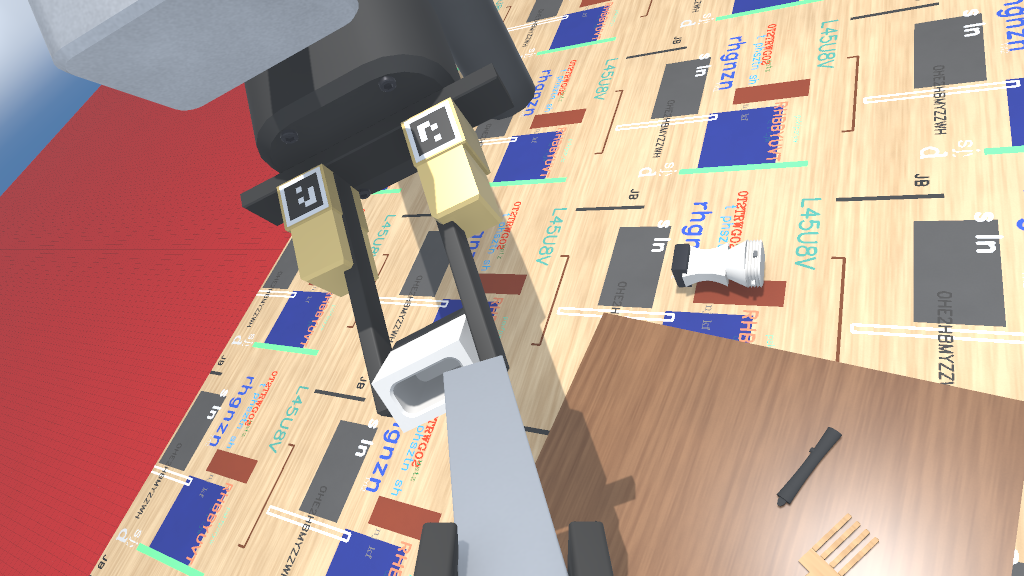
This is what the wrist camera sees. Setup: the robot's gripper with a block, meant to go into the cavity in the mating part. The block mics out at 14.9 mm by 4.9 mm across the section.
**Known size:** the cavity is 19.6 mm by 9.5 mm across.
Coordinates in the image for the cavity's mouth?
(430, 387)
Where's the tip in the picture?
(475, 371)
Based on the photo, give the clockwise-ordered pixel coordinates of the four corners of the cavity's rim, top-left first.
(388, 388), (454, 356), (472, 386), (407, 418)
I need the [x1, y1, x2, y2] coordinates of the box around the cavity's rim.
[388, 356, 472, 418]
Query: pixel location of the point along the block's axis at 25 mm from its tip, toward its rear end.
(485, 425)
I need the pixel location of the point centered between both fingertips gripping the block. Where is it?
(513, 542)
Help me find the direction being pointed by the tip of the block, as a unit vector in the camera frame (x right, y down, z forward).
[-0.14, -0.32, 0.94]
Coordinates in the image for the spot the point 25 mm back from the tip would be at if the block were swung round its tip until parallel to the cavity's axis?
(463, 422)
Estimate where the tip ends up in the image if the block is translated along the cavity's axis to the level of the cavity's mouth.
(477, 361)
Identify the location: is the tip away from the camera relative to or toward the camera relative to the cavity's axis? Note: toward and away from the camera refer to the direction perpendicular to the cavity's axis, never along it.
toward
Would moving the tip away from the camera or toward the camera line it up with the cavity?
away
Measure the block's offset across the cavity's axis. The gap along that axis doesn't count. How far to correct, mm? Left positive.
9.5 mm
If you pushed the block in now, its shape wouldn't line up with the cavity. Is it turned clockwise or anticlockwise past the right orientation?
It's turned clockwise past it.
